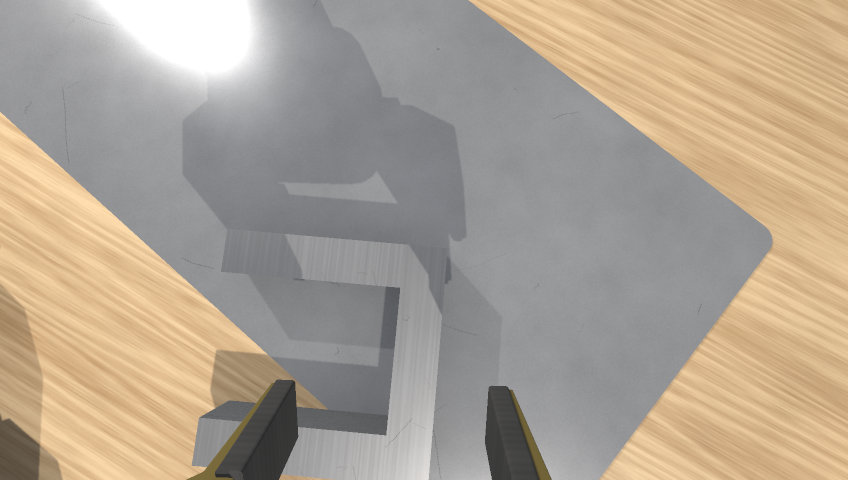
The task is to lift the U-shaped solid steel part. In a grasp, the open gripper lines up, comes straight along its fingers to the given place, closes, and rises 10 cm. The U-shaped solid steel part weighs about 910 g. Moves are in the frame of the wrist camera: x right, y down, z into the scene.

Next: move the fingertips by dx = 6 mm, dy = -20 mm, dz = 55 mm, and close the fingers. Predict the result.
It's held firmly, and lifts cleanly.
